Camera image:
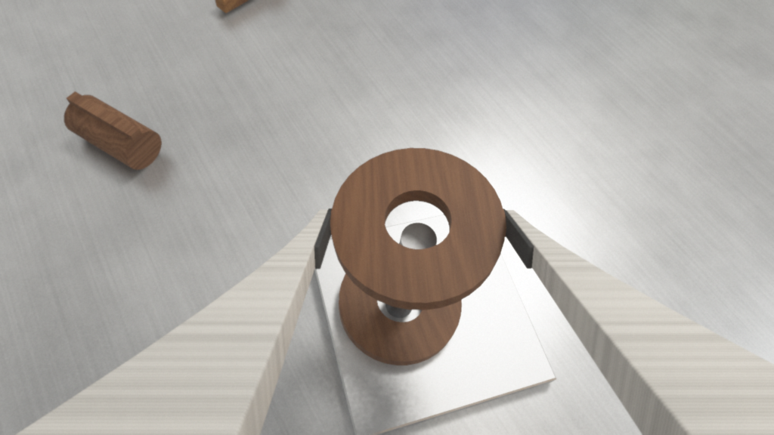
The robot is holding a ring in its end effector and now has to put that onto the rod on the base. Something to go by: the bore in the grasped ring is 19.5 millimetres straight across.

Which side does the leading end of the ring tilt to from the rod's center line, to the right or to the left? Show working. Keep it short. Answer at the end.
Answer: Leading end at (416, 229)
10 mm back along its center line: (418, 213)
If it were straight, that would be at (421, 212)
The difference has a component of 2.6 px to the left
At about 3.51 px/mm, that's 2.6 / 3.51 = 0.7 mm
Its top leans asin(0.7 / 10) = 4° that way, so its leading end points to the right
So: Right

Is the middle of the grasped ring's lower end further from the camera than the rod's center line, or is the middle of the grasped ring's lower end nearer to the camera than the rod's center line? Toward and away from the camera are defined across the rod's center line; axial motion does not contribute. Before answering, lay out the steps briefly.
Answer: Leading end at (416, 229), rod at (419, 238)
Gap along the axis ≈ 8.7 mm
Pushed straight on, it lands at (413, 242)
Its miss has a component of 5.2 px nearer to the camera
Scale that way ≈ 2.76 px/mm
Offset = 5.2 / 2.76 = 1.9 mm
So: Nearer

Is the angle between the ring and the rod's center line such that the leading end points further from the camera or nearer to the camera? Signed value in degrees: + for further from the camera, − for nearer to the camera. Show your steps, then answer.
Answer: If it were straight, the ring would be seen about 30° from end-on
It's seen about 27° from end-on
Its top leans 30 - 27 = 3° nearer to the camera, so its leading end points further from the camera
So: +3

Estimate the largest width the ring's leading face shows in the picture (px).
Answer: 169 px

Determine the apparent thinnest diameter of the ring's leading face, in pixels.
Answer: 149 px

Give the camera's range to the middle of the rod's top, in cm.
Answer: 16.2 cm

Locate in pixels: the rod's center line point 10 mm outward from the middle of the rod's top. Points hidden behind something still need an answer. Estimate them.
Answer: (423, 223)
